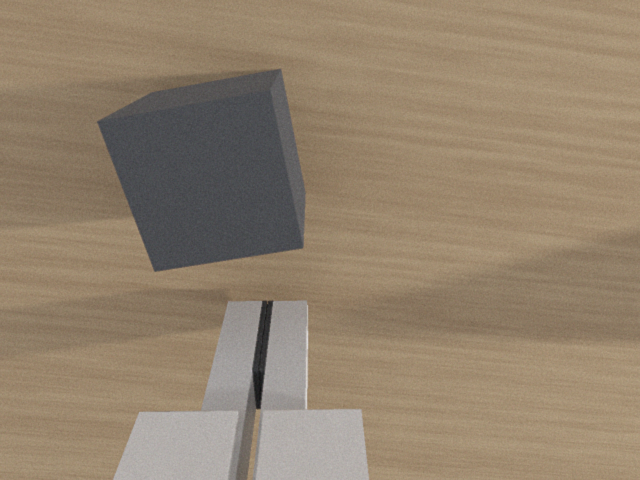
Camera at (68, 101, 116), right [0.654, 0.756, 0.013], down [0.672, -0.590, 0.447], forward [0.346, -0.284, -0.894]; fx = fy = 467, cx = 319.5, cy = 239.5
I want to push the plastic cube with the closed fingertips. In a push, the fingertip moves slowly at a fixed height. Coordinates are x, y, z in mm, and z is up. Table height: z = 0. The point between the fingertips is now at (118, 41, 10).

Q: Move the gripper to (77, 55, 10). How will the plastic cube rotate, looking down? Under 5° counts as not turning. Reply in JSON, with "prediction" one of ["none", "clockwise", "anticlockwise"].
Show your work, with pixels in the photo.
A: The push goes from (269, 318) to (190, 179).
In the photo, it goes mostly up.
The center of mass is at (221, 164). Projected to the push's height, it's at (226, 156).
The push's line passes left of the center of mass.
Pushing up, left of the center of mass, turns it clockwise.
Answer: {"prediction": "clockwise"}
